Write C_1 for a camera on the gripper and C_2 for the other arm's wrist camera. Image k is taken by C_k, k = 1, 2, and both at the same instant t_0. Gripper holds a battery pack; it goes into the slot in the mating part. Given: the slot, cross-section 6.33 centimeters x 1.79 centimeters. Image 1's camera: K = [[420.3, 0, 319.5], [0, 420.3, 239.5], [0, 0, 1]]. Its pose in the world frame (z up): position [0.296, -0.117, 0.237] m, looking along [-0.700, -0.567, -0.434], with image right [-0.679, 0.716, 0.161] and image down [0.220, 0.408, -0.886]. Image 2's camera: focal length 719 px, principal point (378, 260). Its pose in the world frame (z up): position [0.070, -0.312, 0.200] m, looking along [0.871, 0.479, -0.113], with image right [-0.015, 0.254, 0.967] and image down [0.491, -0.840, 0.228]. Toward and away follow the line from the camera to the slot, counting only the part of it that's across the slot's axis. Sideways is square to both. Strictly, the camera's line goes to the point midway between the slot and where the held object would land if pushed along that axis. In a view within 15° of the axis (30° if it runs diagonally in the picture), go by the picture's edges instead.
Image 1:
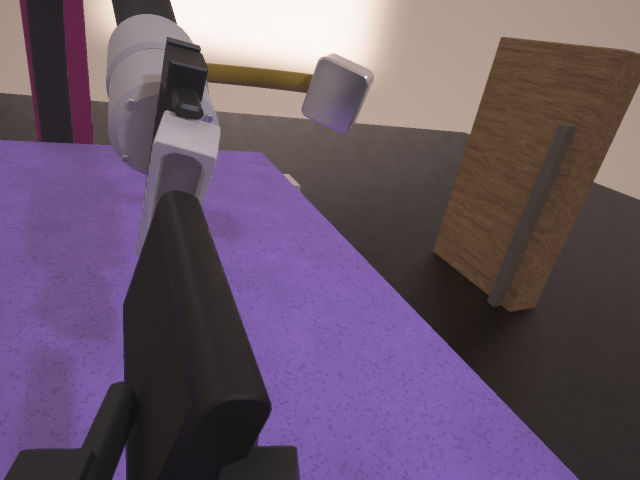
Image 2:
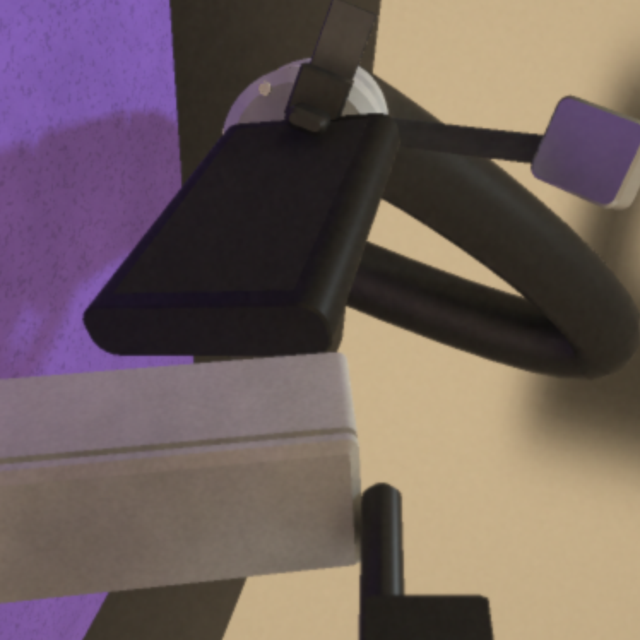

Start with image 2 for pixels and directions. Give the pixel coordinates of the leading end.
(202, 332)
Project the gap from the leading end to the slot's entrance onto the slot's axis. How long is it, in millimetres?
33.8 mm
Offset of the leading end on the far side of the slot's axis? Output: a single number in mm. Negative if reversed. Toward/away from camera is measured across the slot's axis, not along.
-1.3
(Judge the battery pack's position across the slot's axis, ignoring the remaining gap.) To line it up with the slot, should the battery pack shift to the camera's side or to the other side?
the other side
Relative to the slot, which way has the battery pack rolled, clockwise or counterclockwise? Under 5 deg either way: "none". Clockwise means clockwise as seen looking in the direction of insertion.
clockwise
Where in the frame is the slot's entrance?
(159, 425)
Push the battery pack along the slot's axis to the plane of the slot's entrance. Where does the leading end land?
(182, 423)
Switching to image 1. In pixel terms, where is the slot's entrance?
(172, 211)
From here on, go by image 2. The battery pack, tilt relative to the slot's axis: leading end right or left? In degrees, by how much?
left, 12 deg
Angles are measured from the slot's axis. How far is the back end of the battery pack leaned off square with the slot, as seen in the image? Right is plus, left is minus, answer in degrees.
12°
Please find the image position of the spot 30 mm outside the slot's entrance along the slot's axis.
(180, 342)
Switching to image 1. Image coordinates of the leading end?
(160, 258)
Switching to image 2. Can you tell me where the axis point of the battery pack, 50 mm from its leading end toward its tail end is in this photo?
(267, 215)
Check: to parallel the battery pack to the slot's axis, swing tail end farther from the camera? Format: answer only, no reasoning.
yes
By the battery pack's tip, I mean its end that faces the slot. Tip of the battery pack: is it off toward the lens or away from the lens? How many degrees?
Away from the lens, 17°
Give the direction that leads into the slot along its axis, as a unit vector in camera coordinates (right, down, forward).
[0.11, 0.41, -0.90]
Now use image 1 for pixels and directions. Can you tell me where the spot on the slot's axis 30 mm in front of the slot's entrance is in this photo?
(160, 258)
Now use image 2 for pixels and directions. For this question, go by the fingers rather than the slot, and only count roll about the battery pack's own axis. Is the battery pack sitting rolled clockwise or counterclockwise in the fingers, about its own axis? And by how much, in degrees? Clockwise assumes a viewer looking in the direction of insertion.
clockwise, 29 deg
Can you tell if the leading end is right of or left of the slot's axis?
right
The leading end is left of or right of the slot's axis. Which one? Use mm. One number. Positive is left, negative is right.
-4.1
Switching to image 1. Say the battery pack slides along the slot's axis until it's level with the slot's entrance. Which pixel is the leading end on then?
(173, 204)
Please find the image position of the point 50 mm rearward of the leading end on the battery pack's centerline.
(173, 344)
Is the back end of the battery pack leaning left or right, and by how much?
Right, 11°
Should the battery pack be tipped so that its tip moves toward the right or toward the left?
Its tip should move toward the right.
